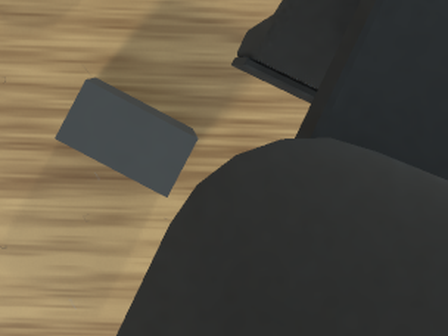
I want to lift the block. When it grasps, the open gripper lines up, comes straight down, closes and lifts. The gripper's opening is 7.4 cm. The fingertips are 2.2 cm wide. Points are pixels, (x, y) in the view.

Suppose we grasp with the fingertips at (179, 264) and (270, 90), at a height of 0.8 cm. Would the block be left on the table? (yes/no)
yes
